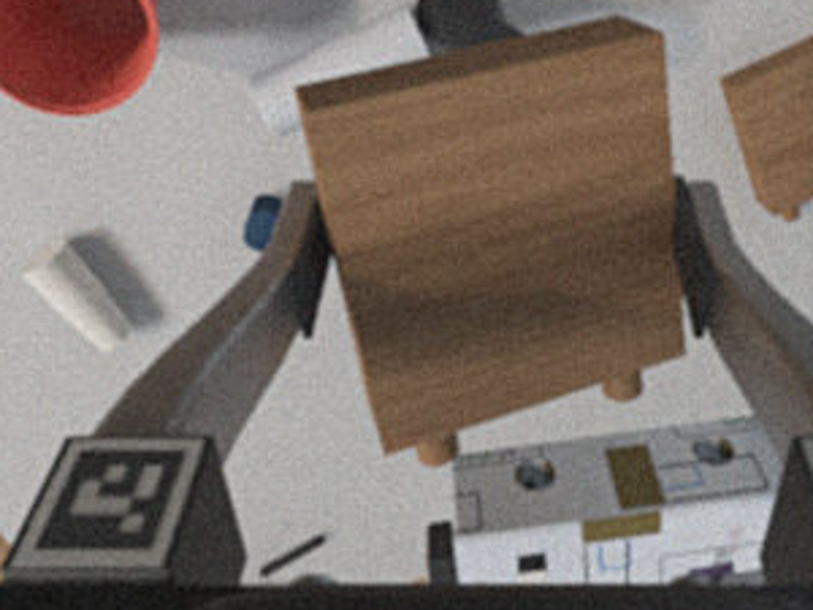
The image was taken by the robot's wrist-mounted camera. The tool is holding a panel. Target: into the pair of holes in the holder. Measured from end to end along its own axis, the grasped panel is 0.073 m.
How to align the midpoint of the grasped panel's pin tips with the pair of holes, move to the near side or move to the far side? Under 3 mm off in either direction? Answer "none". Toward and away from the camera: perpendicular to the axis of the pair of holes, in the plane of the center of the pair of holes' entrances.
Far side
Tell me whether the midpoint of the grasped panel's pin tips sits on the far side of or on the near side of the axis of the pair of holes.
Near side
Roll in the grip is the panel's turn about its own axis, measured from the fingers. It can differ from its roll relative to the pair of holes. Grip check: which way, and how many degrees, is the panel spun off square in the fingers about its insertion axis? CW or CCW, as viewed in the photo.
CCW 19°
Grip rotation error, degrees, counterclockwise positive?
+19°
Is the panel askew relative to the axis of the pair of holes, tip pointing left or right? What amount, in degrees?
4 deg right
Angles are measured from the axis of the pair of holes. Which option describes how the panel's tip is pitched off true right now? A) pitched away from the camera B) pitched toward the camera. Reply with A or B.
B
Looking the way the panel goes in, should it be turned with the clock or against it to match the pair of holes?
With it
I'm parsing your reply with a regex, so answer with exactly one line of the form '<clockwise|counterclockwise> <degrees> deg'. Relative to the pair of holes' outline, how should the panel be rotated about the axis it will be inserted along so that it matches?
clockwise 13 deg
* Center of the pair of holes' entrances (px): [624, 462]
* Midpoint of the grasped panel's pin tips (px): [533, 421]
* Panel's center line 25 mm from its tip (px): [516, 311]
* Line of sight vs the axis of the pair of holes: 42 deg
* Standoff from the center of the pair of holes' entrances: 20.3 mm
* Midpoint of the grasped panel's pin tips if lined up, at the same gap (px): [624, 389]
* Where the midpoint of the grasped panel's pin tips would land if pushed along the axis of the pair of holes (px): [538, 495]
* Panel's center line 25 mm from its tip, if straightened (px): [526, 319]
